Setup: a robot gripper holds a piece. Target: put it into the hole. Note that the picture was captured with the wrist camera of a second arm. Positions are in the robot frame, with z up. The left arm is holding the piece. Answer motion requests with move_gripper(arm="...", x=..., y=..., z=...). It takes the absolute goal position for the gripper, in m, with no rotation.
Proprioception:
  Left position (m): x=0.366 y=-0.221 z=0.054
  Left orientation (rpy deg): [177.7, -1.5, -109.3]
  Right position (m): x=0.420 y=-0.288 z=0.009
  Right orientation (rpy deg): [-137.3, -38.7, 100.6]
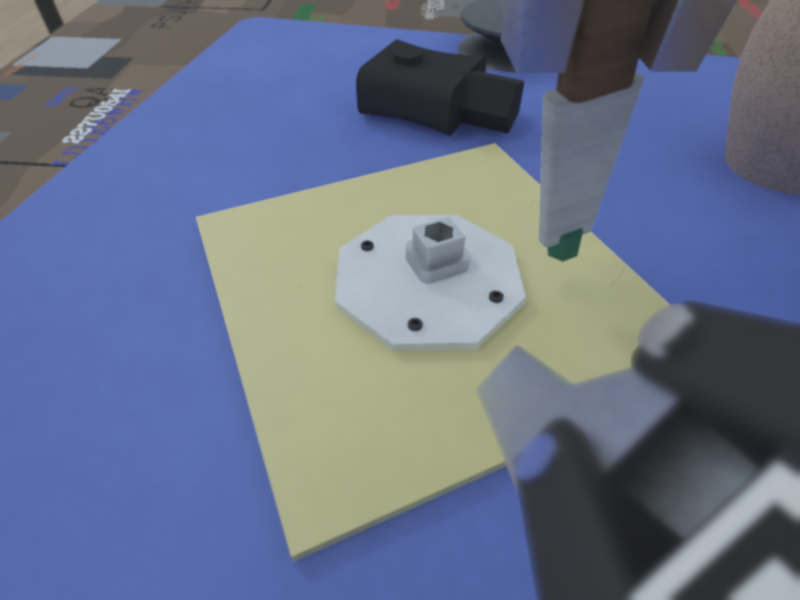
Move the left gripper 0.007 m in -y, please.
move_gripper(arm="left", x=0.366, y=-0.228, z=0.054)
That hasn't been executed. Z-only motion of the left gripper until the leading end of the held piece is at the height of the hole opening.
move_gripper(arm="left", x=0.366, y=-0.221, z=0.053)
